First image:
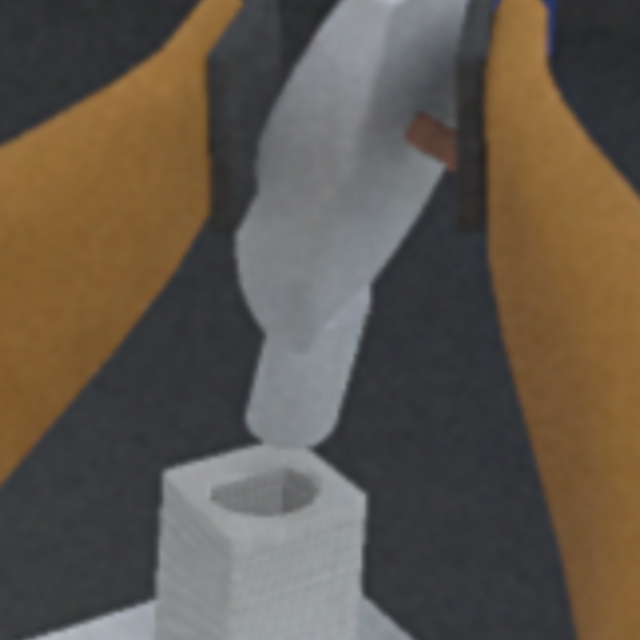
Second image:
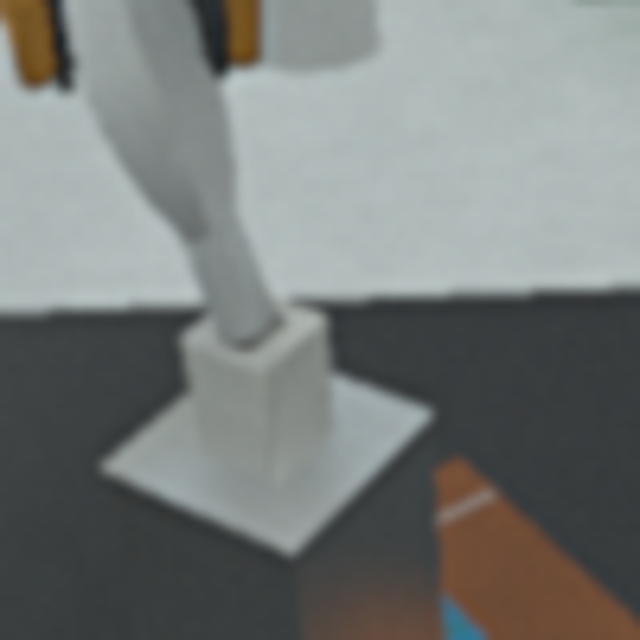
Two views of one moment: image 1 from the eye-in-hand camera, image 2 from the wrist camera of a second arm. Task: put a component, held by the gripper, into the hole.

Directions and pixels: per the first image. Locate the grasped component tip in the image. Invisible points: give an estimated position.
(289, 412)

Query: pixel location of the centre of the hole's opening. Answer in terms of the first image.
(264, 485)

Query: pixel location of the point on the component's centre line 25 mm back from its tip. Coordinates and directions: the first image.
(338, 227)

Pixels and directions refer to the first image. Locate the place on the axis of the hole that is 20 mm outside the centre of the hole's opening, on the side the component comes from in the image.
(278, 282)

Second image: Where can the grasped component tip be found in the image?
(252, 328)

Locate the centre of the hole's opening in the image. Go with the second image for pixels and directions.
(253, 327)

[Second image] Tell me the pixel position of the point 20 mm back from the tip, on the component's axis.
(196, 186)

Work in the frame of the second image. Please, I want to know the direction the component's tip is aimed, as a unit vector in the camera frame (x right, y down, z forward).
[0.32, 0.90, 0.31]

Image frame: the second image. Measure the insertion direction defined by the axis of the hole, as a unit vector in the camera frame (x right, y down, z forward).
[0.04, 0.79, 0.62]

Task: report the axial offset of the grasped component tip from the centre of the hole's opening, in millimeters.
4.4

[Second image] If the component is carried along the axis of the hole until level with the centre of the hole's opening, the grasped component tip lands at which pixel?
(256, 355)

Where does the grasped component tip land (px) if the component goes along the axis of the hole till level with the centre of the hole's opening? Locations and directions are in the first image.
(286, 455)

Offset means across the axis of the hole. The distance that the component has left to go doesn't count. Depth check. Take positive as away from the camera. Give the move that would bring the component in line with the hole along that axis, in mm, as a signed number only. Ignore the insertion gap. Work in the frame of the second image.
+6.3

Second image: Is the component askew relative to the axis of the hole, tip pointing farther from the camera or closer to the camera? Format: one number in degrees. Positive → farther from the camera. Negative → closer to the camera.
-21

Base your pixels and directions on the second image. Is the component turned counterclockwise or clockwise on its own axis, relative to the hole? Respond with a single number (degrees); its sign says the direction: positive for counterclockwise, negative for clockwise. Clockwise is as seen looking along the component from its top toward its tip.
27

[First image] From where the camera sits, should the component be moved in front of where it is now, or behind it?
in front
